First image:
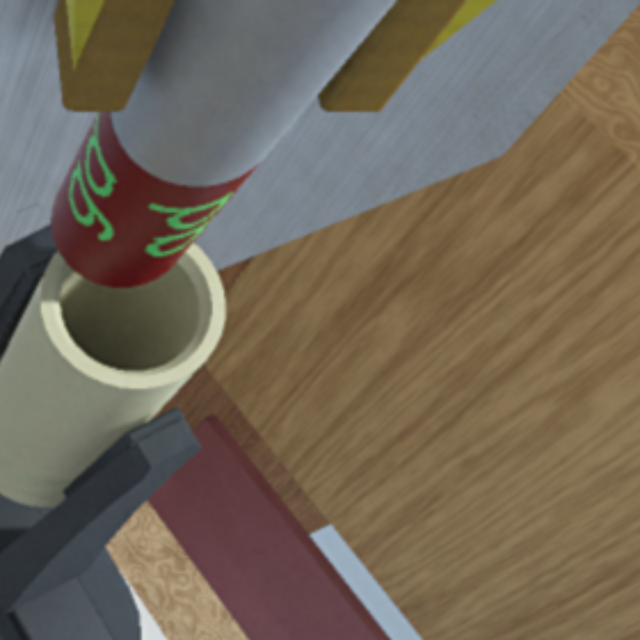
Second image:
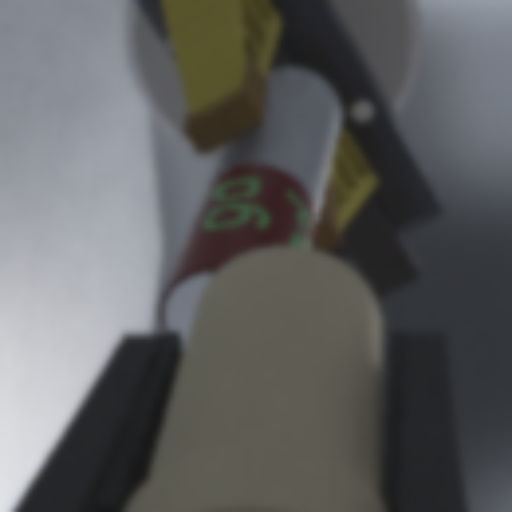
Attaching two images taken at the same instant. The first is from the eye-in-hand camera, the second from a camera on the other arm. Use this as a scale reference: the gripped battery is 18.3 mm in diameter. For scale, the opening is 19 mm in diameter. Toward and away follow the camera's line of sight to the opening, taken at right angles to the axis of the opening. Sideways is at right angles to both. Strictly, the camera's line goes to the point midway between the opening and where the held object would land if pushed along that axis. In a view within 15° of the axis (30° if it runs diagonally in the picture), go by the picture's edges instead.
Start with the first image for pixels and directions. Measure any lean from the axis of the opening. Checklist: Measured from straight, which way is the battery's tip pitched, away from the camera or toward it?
The tip is pitched 7° away from the camera.
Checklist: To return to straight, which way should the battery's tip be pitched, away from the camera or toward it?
The tip should be pitched 7° toward the camera.
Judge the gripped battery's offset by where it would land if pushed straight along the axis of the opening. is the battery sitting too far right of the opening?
no
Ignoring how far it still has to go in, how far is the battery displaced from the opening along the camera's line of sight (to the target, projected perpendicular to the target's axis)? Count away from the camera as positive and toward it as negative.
+6.2 mm
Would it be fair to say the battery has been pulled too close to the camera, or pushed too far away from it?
pushed
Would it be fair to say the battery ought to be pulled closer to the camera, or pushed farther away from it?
pulled
